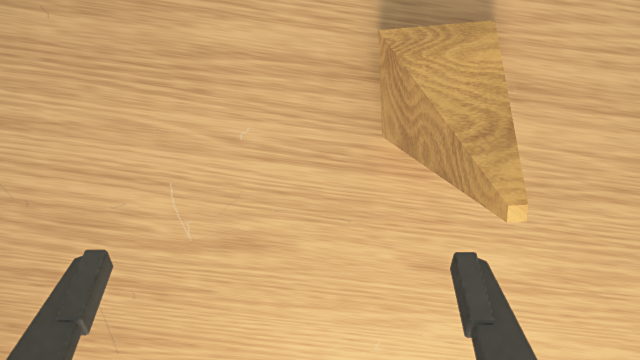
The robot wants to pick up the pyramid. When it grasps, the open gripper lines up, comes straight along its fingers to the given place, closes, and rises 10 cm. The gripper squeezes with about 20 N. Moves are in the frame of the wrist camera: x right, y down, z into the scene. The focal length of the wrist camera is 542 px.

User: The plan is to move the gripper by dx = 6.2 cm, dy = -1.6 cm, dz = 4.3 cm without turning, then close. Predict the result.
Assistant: It's held firmly, and lifts cleanly.

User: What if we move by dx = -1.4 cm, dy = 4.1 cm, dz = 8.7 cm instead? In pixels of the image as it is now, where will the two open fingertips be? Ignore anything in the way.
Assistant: (159, 327) and (365, 328)

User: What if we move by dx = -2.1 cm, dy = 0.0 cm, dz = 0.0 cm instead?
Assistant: (26, 257) and (366, 259)
